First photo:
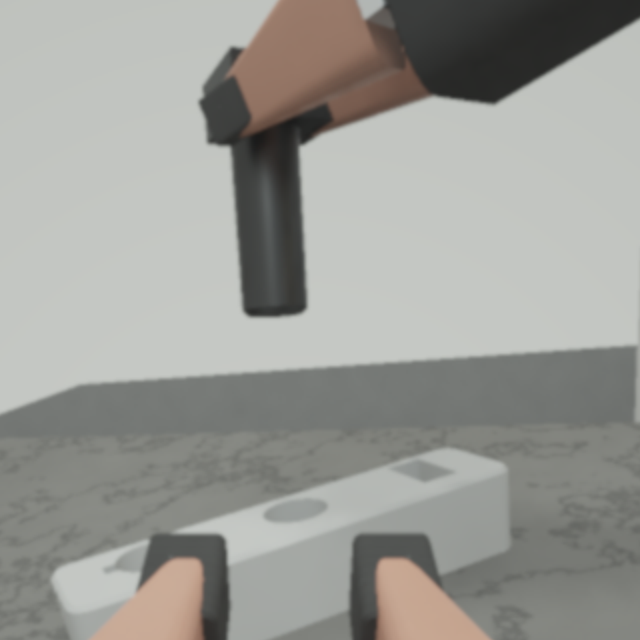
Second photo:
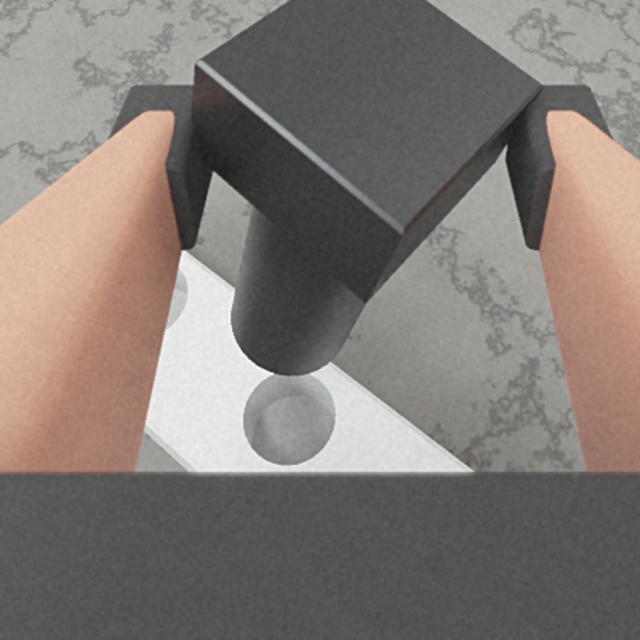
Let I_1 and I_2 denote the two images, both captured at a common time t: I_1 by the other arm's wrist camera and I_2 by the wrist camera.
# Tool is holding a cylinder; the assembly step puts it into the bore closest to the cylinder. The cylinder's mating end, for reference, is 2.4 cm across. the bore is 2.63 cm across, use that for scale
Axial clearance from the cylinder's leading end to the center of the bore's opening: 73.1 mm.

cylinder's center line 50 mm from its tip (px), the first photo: (265, 162)
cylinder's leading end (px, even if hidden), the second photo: (289, 320)
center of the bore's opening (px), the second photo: (289, 416)
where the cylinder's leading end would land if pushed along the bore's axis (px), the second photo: (308, 423)
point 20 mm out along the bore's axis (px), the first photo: (287, 461)
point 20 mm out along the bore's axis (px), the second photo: (283, 393)
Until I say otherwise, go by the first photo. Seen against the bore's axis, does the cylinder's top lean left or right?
right
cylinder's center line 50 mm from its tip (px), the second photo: (336, 191)
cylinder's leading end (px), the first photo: (275, 315)
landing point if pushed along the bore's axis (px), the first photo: (306, 505)
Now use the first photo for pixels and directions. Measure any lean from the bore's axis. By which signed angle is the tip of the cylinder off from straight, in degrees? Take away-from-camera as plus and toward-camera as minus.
-11°
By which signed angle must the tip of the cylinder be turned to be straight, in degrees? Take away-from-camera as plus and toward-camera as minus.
+11°
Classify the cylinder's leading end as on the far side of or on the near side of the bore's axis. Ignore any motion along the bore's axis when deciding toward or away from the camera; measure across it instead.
far side
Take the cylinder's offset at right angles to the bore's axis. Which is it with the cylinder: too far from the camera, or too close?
Too far from the camera, 3.8 mm.
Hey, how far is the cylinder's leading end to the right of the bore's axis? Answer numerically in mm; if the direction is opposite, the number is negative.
4.6
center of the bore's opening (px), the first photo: (295, 510)
